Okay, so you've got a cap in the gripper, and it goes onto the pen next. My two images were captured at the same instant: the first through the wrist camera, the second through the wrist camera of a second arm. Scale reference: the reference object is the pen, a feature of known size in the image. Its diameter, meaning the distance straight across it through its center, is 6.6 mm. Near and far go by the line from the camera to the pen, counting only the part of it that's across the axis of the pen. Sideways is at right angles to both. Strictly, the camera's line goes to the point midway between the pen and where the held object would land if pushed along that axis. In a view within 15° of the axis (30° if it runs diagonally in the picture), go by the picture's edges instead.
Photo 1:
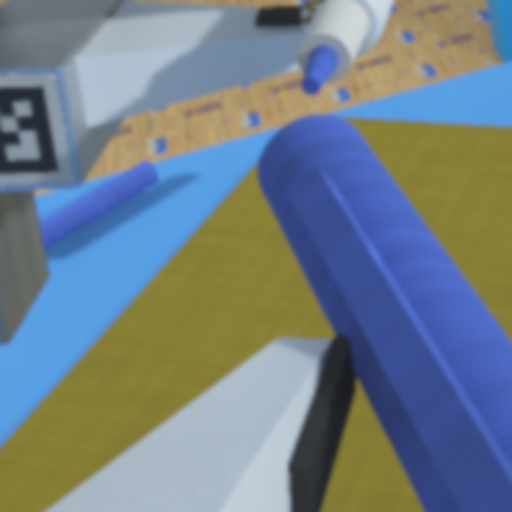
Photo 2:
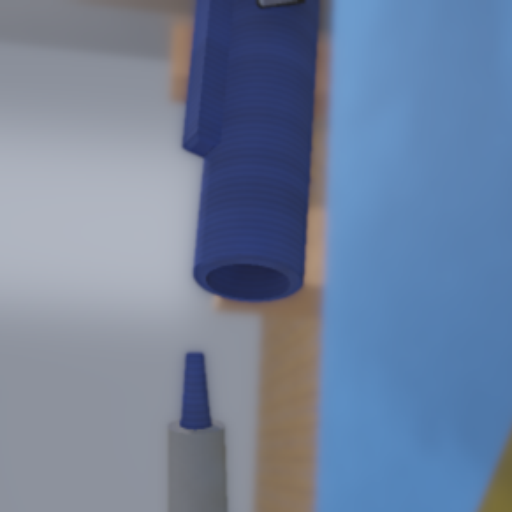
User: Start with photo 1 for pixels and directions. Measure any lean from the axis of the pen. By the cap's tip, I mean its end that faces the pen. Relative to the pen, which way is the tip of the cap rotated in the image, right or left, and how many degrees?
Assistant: Left, 27 degrees
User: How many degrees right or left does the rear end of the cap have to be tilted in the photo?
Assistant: 27° left.
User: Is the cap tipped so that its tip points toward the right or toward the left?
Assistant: Its tip points toward the left.
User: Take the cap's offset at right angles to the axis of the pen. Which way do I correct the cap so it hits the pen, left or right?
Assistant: left
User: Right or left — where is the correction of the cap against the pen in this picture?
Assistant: Left
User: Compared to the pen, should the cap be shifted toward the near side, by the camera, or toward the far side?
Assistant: Toward the near side, 4 mm.
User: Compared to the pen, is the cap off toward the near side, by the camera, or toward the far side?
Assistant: Toward the far side, 4 mm.
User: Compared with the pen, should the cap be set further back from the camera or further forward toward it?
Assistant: Further forward
